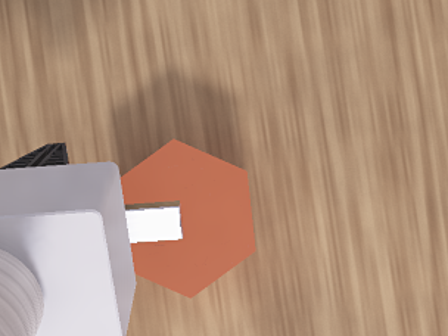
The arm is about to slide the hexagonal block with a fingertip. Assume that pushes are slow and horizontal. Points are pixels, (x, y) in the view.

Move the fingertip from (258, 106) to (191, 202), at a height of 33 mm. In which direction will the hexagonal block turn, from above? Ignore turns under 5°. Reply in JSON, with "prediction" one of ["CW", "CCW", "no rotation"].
{"prediction": "no rotation"}
